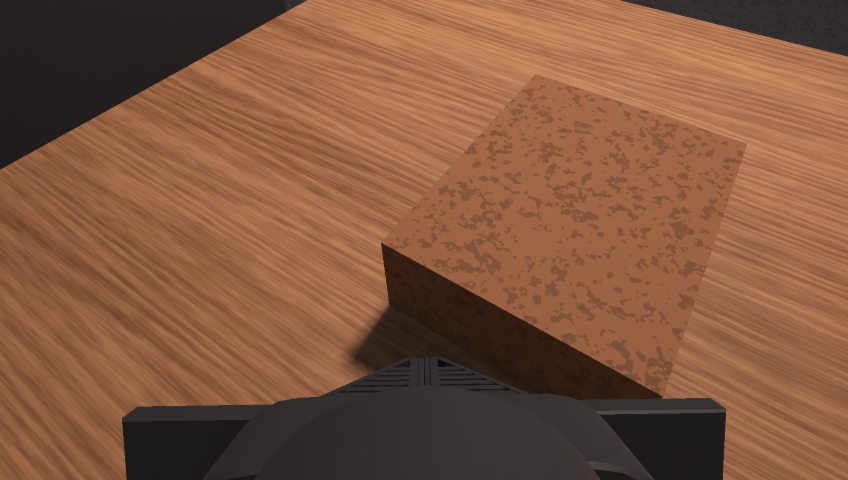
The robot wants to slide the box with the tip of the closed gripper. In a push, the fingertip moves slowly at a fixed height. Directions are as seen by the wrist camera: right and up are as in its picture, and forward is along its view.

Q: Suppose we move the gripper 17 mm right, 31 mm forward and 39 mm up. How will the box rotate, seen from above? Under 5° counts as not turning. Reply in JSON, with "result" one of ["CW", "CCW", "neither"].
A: {"result": "CW"}
